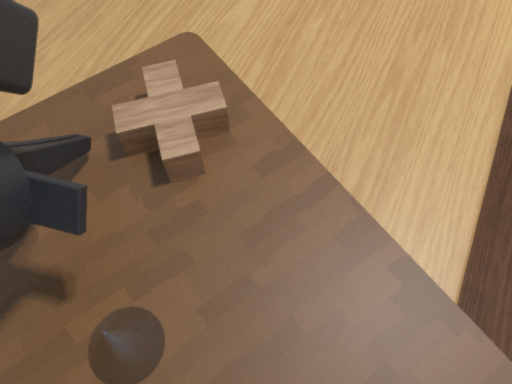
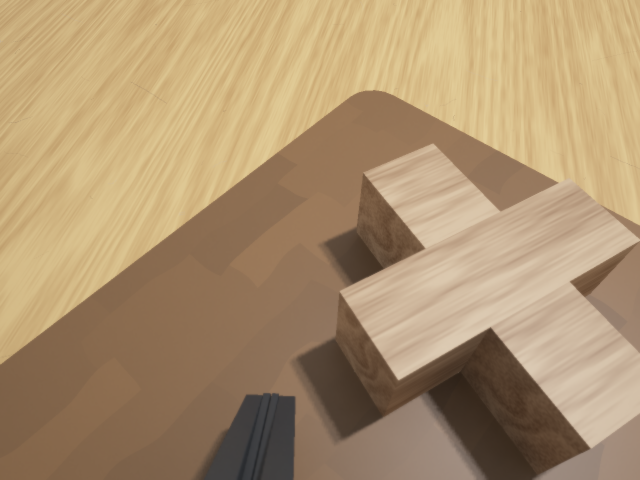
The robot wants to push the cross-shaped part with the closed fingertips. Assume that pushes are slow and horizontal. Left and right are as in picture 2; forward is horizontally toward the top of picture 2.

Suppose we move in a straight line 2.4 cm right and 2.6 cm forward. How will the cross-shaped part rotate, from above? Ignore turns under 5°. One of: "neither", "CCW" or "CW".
CW

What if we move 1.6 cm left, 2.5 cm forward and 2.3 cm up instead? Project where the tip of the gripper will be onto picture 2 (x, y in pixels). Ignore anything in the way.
[195, 262]
